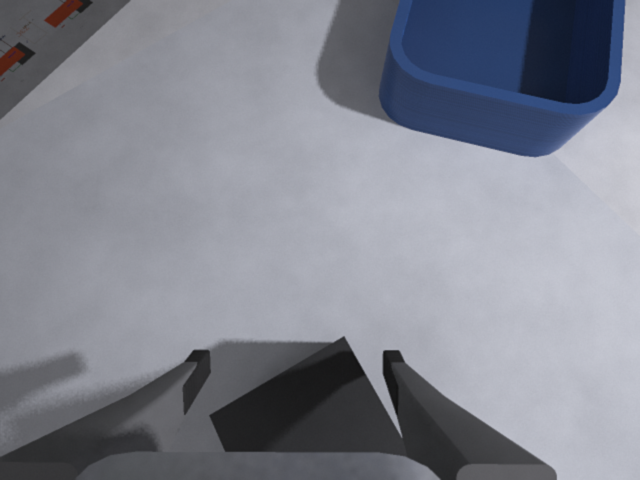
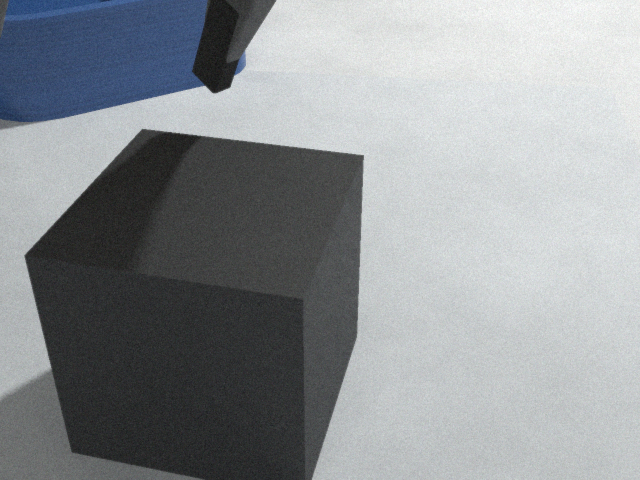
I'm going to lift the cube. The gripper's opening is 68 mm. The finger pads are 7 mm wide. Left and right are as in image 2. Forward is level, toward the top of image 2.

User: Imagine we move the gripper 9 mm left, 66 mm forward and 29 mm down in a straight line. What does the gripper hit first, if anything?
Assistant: Nothing
